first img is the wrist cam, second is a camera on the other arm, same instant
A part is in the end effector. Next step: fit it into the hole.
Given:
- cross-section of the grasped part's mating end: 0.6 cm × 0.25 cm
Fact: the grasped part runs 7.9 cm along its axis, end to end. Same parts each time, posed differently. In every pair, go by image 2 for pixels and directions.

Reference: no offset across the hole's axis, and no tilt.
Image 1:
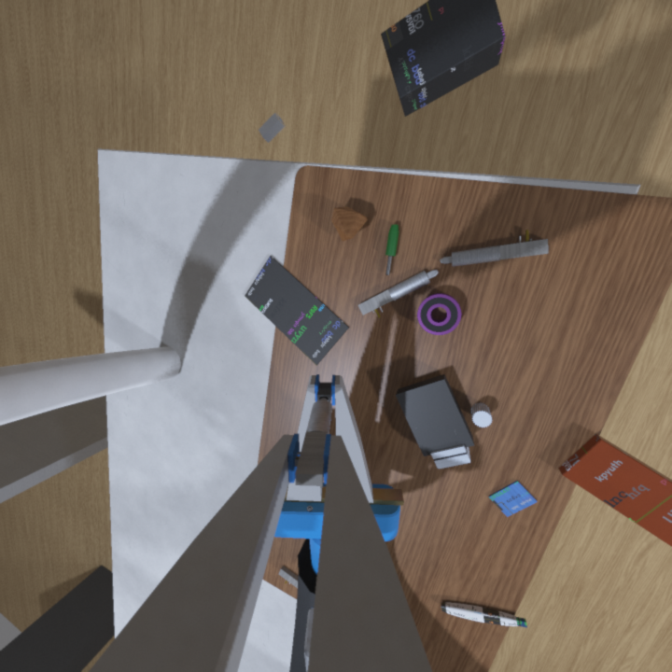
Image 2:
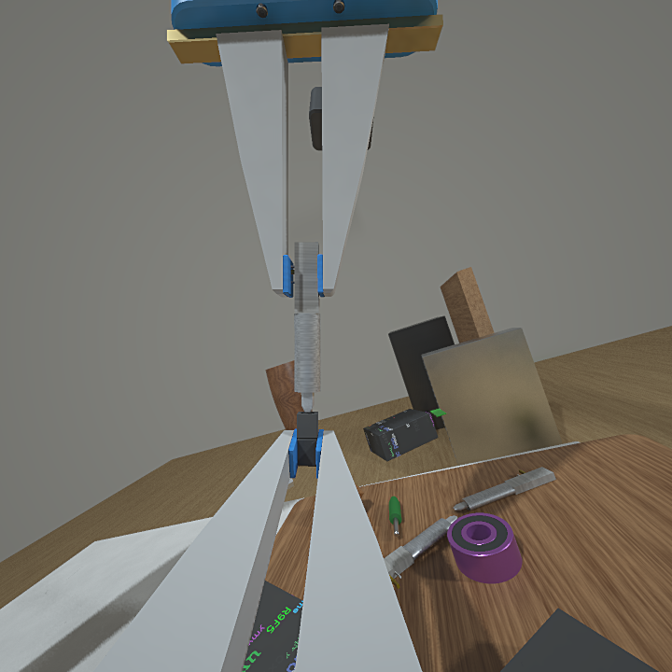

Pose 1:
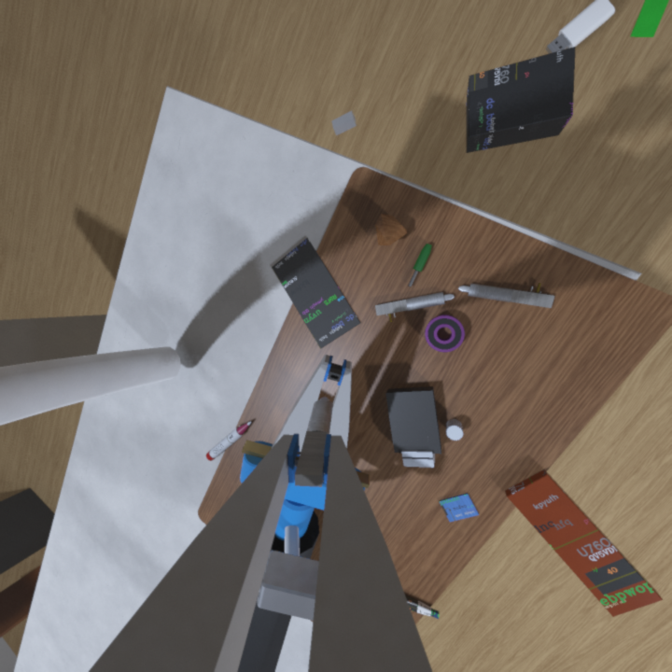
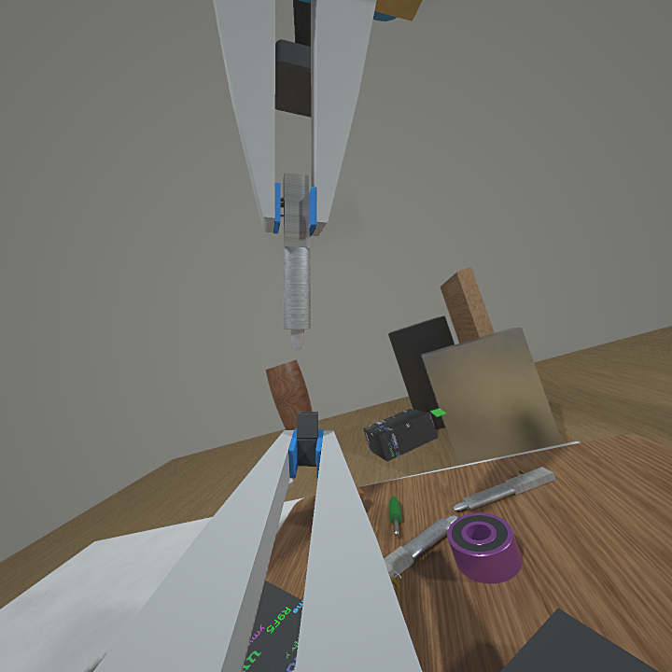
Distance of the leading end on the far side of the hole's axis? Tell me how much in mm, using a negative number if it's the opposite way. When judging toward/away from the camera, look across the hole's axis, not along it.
-4.5

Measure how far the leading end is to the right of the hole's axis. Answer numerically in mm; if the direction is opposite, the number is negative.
-4.5

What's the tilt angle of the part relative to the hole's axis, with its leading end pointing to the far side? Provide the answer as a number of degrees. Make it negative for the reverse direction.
0

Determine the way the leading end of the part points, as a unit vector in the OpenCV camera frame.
[0.01, 1.00, -0.01]
